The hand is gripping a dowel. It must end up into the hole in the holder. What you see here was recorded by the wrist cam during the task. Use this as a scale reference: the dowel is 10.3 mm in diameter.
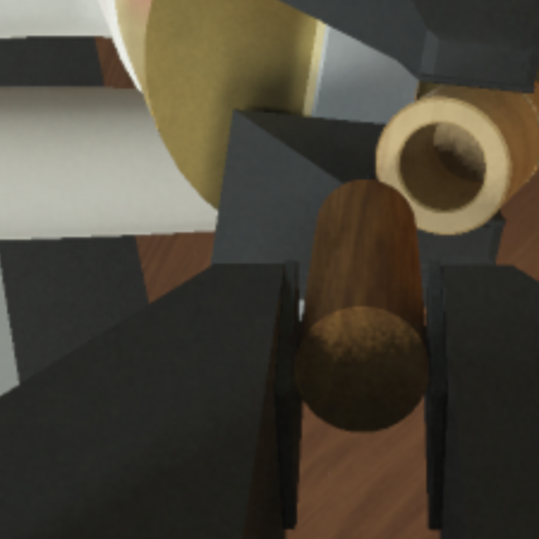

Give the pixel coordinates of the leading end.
(366, 227)

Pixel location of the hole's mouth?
(441, 167)

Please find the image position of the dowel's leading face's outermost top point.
(366, 179)

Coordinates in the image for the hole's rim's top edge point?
(442, 123)

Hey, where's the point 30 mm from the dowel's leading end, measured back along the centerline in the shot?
(363, 328)

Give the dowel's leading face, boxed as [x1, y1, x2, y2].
[316, 179, 416, 275]

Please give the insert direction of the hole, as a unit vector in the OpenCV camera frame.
[0.33, -0.26, 0.91]

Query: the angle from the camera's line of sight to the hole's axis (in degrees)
20°

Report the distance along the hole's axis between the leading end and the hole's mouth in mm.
27.9 mm

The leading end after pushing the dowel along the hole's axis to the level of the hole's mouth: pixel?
(441, 168)

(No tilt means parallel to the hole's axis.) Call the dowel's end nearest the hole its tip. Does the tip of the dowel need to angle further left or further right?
Further right

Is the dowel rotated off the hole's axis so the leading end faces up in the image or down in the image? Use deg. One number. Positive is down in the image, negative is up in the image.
0
